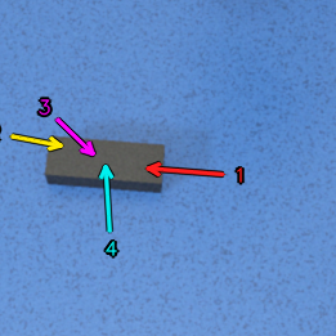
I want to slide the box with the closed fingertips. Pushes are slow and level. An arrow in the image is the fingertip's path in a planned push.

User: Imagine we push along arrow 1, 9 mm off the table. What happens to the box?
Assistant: It slides along with almost no turn.

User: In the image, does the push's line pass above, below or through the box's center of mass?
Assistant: Through it

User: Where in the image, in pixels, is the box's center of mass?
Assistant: [105, 164]

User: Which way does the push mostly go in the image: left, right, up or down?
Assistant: left

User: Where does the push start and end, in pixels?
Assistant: From [222, 174] to [148, 168]
